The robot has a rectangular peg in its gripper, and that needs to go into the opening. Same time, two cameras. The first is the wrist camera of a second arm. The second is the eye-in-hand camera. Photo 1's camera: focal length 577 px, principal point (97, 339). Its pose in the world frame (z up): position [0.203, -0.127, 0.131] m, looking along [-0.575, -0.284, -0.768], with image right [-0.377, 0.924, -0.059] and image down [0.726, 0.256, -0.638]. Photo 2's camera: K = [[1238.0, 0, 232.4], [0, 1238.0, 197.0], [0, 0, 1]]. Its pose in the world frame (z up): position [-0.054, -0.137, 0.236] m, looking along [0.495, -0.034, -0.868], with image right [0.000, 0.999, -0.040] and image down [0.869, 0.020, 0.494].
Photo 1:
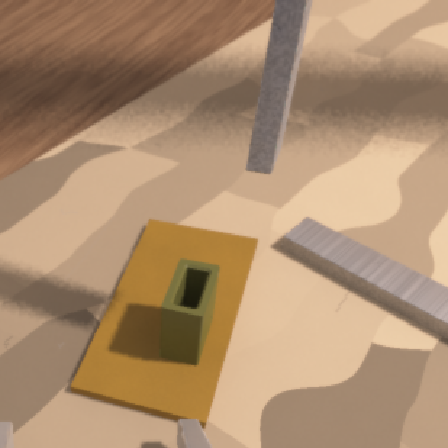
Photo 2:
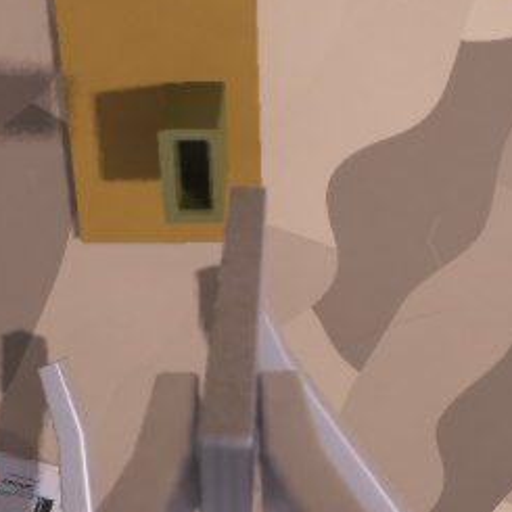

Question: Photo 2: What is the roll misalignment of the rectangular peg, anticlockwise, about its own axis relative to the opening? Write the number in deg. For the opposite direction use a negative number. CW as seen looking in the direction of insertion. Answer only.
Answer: -1
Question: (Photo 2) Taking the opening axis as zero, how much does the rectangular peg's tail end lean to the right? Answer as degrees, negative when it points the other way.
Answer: -1
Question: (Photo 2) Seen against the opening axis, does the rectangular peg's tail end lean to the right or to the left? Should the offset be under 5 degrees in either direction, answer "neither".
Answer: neither
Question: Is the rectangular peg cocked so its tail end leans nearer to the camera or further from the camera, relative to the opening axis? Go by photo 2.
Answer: nearer
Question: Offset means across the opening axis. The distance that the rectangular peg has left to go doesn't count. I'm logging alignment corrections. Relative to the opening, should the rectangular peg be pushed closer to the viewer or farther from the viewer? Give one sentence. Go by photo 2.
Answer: It should be pushed farther from the viewer.
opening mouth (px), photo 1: (191, 285)
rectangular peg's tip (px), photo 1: (263, 160)
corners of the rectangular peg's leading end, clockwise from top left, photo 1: (258, 147), (278, 150), (269, 174), (247, 170)
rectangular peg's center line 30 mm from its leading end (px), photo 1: (287, 36)
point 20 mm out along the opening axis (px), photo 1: (196, 236)
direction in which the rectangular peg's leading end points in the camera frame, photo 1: [0.01, 0.74, 0.67]
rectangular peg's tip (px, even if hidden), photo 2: (249, 227)
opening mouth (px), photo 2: (191, 177)
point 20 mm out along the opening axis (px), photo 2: (184, 224)
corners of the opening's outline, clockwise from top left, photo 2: (171, 142), (207, 141), (210, 211), (176, 212)
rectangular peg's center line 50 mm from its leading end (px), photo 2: (237, 357)
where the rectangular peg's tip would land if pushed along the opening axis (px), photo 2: (254, 129)
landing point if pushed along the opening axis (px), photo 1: (243, 270)
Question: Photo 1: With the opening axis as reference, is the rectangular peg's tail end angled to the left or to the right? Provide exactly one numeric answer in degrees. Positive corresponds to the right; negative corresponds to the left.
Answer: +1
